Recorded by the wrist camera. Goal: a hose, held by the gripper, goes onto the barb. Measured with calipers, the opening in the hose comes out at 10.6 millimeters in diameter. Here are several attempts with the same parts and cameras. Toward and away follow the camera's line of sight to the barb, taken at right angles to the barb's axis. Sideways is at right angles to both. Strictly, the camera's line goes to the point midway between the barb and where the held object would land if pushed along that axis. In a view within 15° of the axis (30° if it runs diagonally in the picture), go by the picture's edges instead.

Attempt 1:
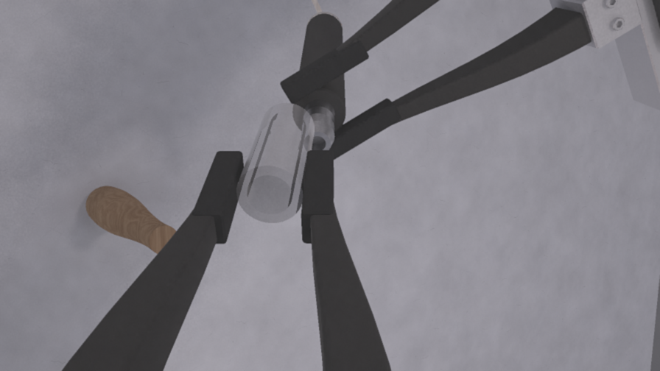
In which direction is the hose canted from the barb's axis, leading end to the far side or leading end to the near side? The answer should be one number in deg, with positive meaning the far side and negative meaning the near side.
0

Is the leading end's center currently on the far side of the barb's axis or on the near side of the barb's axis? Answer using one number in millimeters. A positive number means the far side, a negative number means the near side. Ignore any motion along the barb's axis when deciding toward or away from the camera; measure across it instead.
-4.3

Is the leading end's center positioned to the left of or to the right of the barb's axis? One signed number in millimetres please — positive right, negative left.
-9.1

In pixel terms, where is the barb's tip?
(317, 143)

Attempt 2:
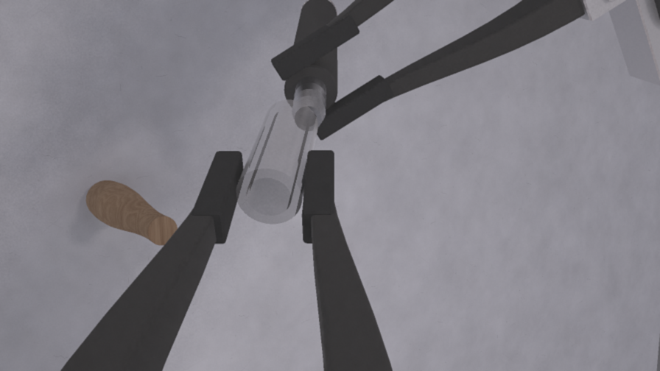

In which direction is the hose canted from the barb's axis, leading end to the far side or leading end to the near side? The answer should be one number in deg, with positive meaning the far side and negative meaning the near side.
-3

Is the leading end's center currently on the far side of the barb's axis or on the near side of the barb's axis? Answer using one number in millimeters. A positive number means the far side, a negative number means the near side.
1.1

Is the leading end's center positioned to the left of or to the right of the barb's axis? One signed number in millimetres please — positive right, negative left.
-4.6

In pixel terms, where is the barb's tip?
(308, 118)

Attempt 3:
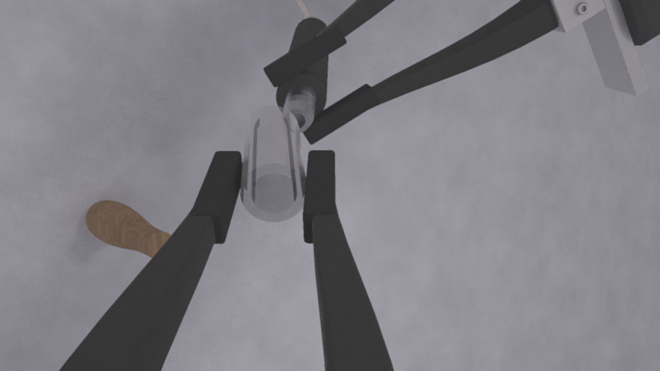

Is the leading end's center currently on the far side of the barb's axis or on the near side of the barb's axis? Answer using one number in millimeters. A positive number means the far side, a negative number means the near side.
0.0

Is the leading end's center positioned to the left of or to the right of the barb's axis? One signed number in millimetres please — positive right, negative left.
-6.7

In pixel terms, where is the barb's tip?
(297, 121)

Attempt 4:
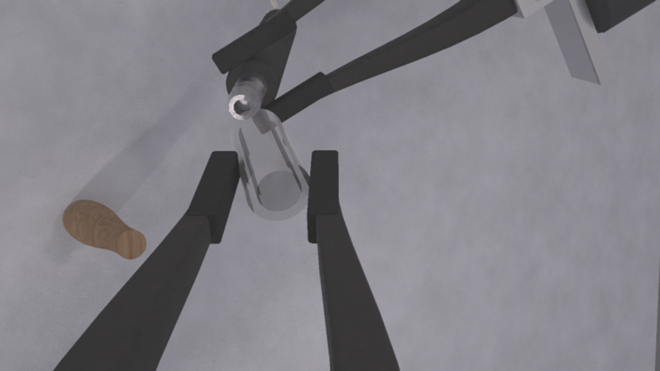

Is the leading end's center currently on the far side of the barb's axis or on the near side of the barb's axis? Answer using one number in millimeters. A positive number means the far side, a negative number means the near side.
2.6

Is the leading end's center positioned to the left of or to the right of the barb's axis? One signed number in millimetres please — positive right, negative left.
6.9

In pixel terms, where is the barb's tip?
(241, 107)

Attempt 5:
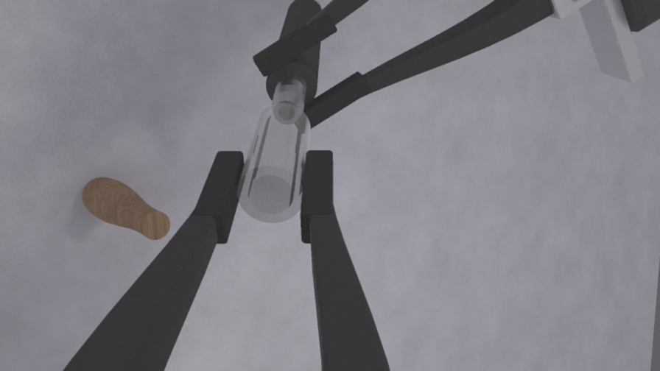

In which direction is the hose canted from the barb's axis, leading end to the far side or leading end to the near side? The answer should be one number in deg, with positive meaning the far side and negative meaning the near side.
0

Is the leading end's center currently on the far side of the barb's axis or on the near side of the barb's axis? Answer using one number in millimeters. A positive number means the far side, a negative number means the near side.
0.0

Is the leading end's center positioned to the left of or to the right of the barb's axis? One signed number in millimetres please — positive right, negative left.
0.0

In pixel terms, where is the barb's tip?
(286, 112)

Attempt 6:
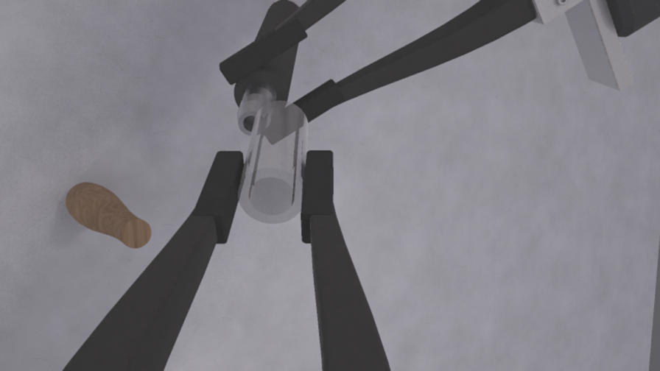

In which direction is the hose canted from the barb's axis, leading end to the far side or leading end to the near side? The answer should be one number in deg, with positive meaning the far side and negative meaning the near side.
-1

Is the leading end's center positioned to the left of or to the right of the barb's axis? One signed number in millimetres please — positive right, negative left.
8.2

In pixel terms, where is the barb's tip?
(251, 123)

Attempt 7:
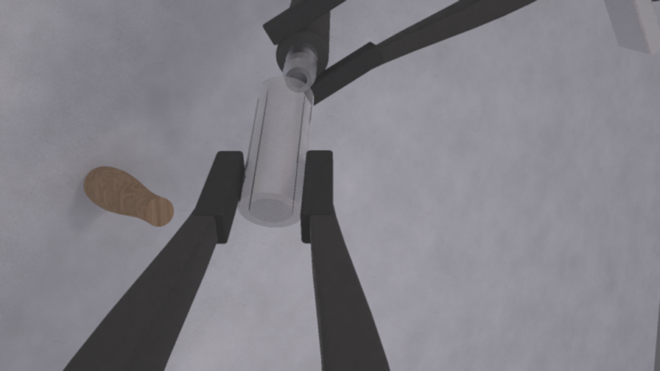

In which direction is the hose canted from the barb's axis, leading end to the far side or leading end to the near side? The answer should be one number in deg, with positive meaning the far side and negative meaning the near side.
-25

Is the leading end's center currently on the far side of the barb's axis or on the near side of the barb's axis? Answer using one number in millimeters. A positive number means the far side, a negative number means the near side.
0.7

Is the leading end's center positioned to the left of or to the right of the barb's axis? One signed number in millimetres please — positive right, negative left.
-2.7

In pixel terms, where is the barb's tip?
(298, 80)
